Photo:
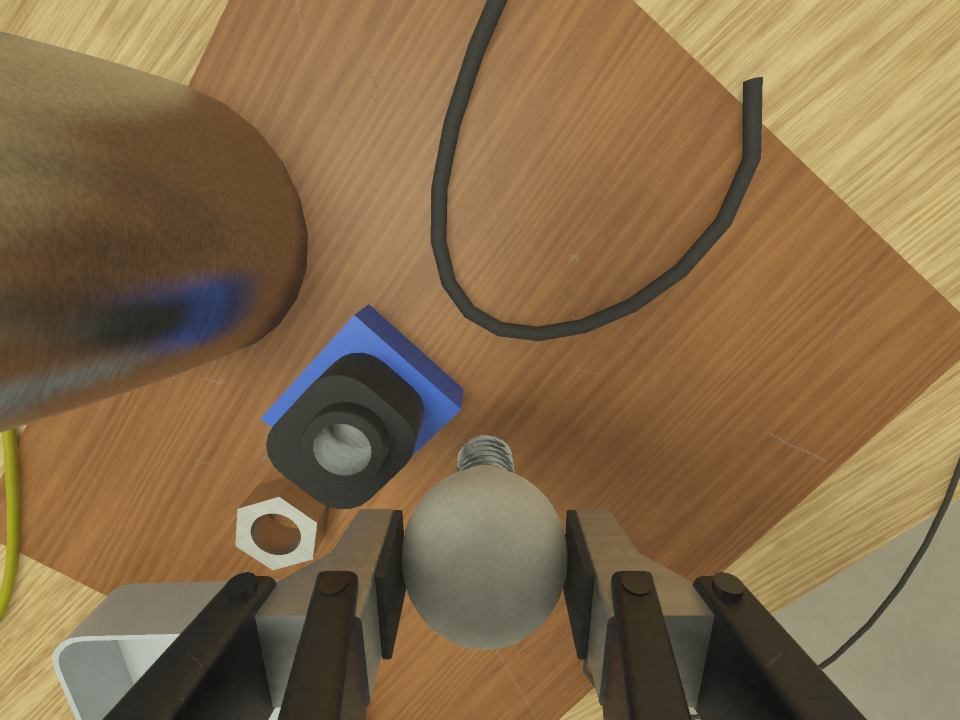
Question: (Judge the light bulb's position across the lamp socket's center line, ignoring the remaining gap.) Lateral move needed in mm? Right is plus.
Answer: -41.8 mm
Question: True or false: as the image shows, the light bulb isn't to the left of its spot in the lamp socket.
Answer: True
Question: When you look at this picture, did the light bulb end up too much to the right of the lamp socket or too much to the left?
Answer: right
